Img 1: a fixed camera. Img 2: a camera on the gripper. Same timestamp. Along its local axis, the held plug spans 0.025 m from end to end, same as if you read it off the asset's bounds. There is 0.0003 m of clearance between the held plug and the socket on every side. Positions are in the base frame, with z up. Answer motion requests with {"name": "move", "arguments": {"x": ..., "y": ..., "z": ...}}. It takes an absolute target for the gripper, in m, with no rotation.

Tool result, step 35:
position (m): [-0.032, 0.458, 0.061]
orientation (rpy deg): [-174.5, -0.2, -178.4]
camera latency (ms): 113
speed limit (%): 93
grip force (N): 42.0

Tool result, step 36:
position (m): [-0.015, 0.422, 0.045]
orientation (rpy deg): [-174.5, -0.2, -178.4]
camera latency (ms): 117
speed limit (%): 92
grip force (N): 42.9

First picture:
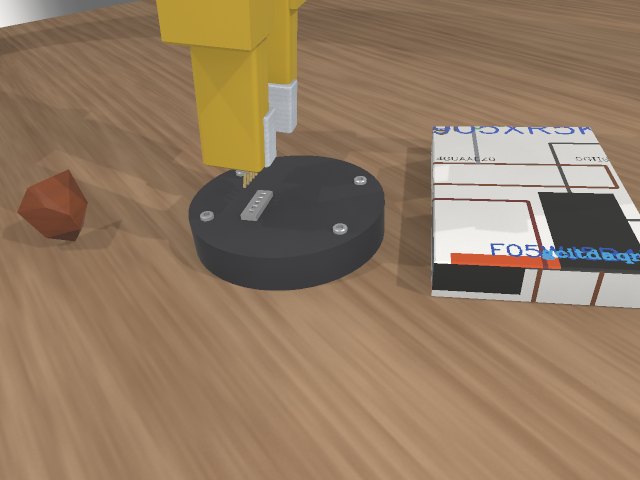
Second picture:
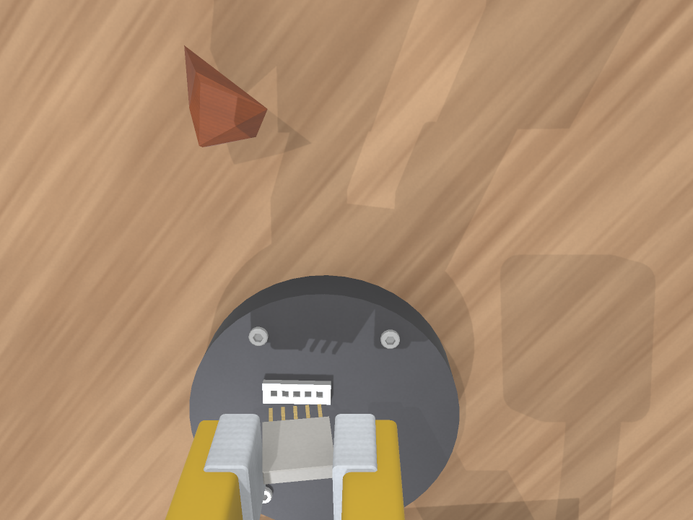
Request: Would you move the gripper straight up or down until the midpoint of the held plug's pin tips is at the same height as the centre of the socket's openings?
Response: {"name": "move", "arguments": {"x": -0.015, "y": 0.422, "z": 0.035}}
